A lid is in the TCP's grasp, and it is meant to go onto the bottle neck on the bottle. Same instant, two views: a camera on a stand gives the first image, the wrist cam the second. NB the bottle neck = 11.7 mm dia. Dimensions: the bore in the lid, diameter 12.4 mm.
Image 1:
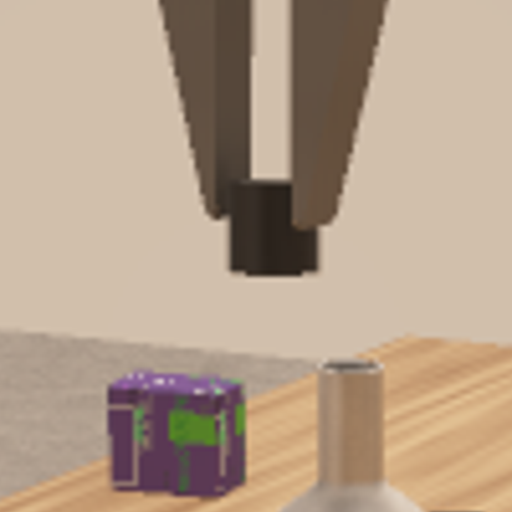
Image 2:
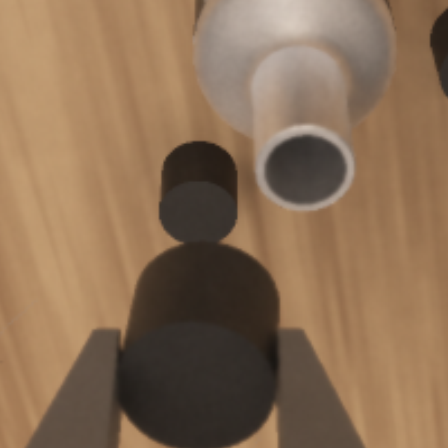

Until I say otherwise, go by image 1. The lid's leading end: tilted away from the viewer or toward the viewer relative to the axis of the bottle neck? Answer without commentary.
Toward
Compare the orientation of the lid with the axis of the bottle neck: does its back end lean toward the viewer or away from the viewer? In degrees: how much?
6° away
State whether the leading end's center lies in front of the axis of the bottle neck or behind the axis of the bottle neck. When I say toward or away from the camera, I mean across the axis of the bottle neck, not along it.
Behind
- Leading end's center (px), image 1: [274, 272]
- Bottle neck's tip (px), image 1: [351, 365]
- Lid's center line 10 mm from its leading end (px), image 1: [274, 214]
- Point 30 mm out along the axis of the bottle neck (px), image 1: [351, 194]
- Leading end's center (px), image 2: [206, 303]
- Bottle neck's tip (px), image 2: [305, 170]
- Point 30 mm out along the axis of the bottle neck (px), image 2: [320, 334]
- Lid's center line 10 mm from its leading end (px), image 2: [199, 355]
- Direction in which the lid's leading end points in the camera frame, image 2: [0.06, -0.52, 0.85]
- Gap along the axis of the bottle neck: 16 mm
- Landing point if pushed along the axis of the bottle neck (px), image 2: [208, 219]
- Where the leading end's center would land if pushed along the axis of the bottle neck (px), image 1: [275, 364]
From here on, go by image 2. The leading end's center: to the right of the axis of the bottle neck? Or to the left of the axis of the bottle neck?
Left
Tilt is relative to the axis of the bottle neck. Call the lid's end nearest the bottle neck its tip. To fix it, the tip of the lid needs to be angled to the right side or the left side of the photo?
It needs to be angled to the left side.
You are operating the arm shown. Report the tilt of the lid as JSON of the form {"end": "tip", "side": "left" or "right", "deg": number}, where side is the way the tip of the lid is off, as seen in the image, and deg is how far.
{"end": "tip", "side": "right", "deg": 3}
